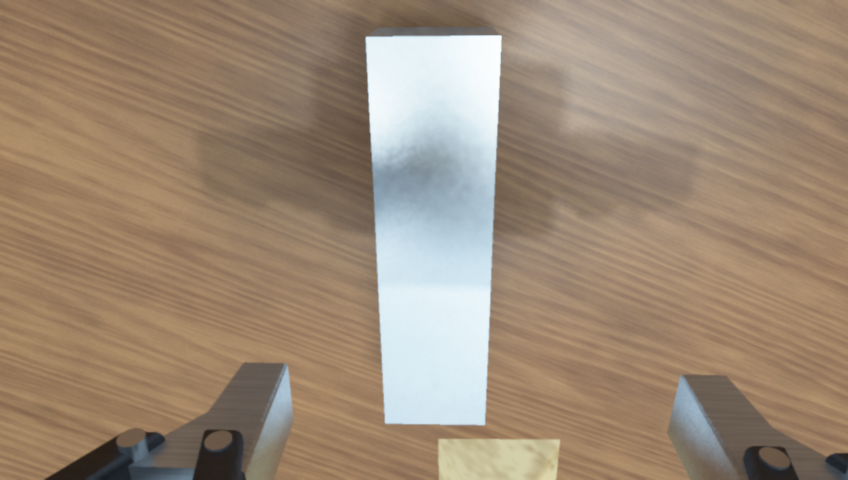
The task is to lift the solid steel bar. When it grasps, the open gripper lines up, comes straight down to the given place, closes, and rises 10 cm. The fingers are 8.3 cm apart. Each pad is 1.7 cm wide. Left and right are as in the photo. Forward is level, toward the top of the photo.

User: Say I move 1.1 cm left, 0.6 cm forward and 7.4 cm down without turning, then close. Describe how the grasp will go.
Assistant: It's held firmly, and lifts cleanly.

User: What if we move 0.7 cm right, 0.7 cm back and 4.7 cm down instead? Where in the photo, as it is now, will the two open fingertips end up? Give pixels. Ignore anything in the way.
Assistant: [356, 307] and [637, 314]

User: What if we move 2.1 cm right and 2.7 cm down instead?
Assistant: [395, 328] and [719, 336]

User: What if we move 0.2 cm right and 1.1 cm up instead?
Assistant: [286, 430] and [702, 443]

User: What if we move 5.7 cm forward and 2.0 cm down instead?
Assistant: [288, 113] and [687, 119]

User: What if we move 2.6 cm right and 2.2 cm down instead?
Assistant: [412, 338] and [745, 347]
